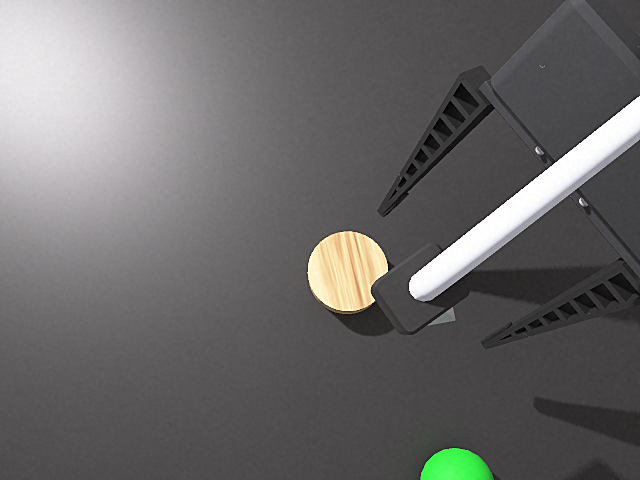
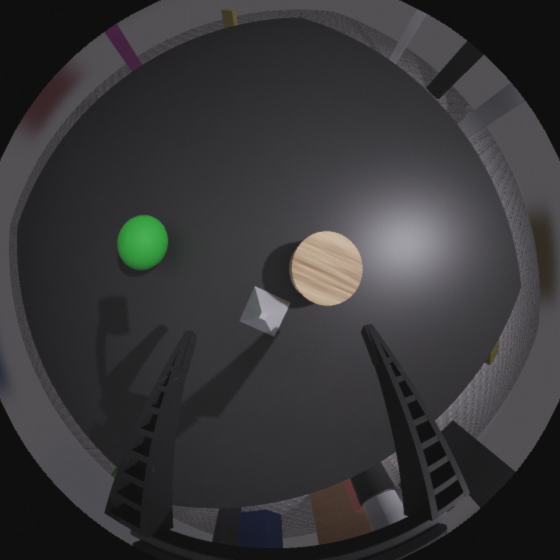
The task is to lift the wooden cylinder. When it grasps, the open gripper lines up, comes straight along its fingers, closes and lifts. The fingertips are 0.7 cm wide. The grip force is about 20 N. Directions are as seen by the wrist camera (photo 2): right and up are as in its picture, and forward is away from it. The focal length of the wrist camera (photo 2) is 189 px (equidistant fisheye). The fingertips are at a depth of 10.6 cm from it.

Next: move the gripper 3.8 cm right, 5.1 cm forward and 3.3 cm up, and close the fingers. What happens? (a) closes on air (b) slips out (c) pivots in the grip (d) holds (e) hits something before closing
d
